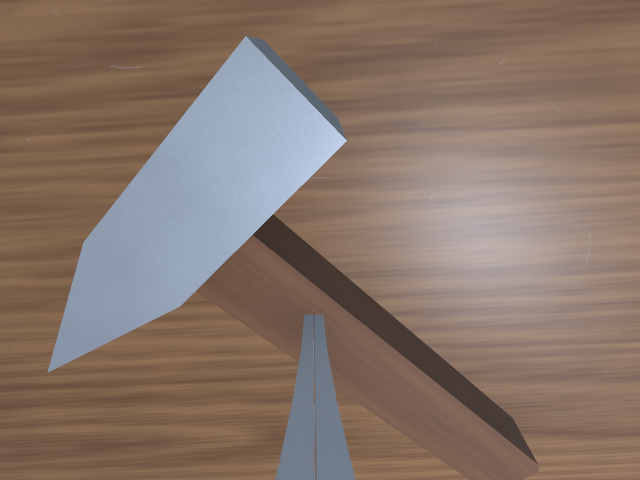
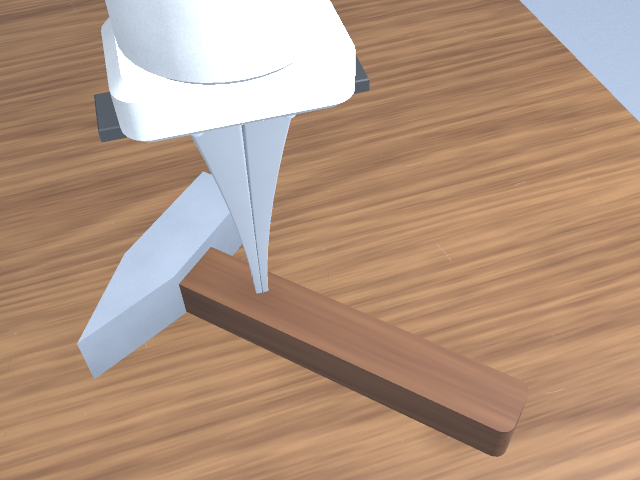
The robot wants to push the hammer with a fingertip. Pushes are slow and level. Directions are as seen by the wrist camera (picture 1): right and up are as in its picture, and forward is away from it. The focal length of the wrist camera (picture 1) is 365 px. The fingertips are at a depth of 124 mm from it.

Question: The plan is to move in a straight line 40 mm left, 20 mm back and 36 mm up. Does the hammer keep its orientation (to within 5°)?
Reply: Yes.

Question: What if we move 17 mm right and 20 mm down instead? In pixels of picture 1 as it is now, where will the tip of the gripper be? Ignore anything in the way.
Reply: (363, 384)
